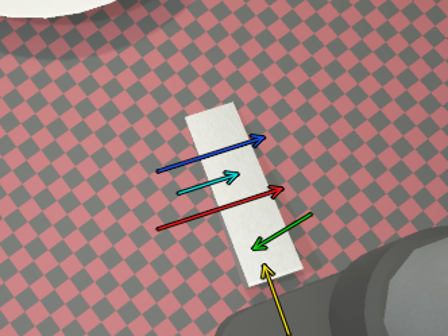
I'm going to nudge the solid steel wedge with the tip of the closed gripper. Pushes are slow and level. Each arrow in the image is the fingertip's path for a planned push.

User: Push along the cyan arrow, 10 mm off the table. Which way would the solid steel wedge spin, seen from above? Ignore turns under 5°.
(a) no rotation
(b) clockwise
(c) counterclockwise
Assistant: b
